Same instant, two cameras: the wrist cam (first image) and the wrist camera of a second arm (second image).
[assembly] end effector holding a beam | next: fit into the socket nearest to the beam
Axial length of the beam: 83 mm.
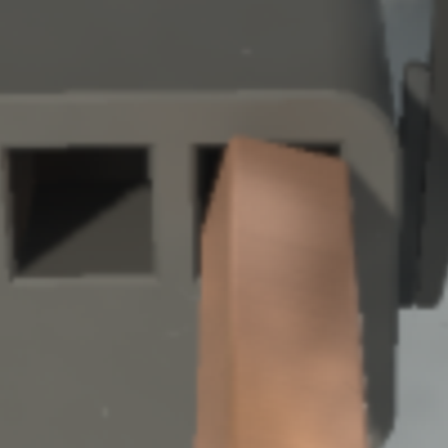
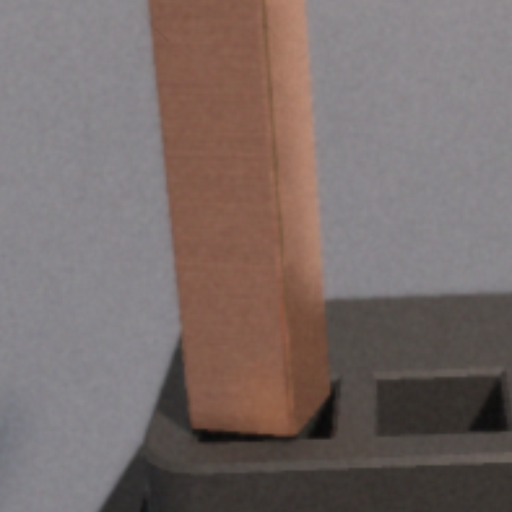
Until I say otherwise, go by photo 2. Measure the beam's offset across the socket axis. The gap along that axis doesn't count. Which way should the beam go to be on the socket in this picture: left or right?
right
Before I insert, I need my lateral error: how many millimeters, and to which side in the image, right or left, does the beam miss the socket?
1 mm, left
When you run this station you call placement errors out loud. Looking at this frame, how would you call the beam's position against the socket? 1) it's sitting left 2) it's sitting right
1
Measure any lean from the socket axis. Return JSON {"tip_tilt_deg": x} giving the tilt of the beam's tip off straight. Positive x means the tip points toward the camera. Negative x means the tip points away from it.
{"tip_tilt_deg": 4}
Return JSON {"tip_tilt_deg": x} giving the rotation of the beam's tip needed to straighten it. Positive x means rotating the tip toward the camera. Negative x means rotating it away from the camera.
{"tip_tilt_deg": -4}
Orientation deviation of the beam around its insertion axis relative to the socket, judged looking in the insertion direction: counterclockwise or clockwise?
clockwise
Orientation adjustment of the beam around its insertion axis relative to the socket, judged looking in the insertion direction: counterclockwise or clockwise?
counterclockwise
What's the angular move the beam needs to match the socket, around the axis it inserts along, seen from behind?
16 degrees counterclockwise
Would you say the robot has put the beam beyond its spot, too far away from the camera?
No
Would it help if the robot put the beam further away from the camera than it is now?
Yes
